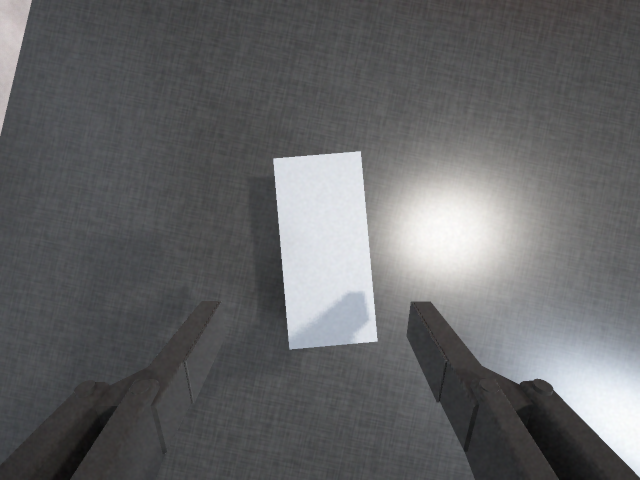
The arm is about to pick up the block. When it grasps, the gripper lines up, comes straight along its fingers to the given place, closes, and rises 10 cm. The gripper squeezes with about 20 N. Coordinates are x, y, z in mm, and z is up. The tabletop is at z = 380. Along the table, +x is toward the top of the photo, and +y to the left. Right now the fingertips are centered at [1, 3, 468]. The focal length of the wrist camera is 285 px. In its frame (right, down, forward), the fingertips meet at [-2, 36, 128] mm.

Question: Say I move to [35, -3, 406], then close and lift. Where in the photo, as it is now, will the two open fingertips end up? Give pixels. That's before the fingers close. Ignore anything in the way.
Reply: [262, 244] and [386, 244]

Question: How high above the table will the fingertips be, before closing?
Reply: 26 mm

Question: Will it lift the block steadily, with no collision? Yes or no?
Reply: Yes

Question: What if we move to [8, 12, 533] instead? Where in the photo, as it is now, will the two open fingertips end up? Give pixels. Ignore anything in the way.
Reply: [84, 366] and [460, 365]

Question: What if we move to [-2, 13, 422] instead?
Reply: [232, 305] and [368, 305]
